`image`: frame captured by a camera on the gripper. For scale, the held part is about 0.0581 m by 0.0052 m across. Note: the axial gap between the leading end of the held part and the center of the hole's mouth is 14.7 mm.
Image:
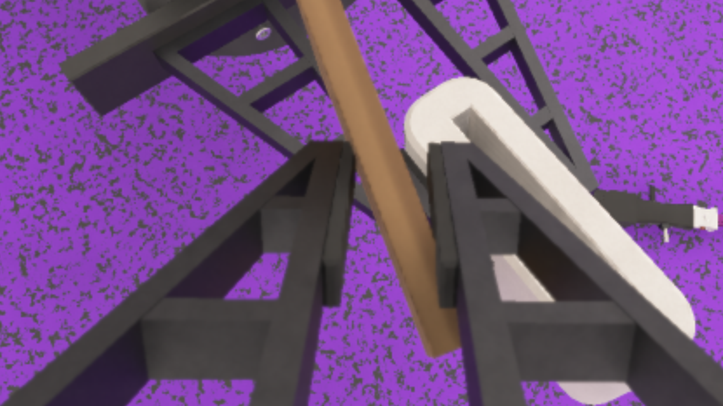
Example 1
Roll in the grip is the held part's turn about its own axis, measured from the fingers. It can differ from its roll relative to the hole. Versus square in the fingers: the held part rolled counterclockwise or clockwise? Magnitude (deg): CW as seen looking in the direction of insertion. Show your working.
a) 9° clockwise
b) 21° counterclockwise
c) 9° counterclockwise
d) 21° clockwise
Across its leading end, its midline runs from x=370, y=205 to x=395, y=195
Square in the fingers, that would run from x=369, y=200 to x=396, y=200
So it's rolled about 21° counterclockwise
=> b
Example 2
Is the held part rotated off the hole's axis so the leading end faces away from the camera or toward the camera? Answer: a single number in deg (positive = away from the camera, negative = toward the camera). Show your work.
If it were straight, the held part would be seen about 21° from end-on
It's seen about 12° from end-on
Its tail end leans 21 - 12 = 9° toward the camera, so its leading end points away from the camera
=> 9
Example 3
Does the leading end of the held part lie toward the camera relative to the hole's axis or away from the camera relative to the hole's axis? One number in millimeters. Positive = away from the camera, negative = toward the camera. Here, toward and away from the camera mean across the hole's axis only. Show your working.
Leading end at x=383, y=200, hole at x=547, y=210
Gap along the axis ≈ 14.7 mm
Pushed straight in, it lands at x=386, y=225
Its miss has a component of 44.4 px toward the camera
Scale that way ≈ 4.53 px/mm
Offset = 44.4 / 4.53 = 9.8 mm
=> -9.8
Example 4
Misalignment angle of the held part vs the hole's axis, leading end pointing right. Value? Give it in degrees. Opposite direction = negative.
-2
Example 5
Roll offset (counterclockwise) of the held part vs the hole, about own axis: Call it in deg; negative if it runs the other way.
-16
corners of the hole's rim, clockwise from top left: x=451, y=118, x=470, y=105, x=659, y=316, x=638, y=333
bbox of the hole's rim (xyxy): [451, 105, 659, 333]
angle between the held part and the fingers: 38°
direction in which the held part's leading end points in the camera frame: [0.01, 0.30, 0.95]
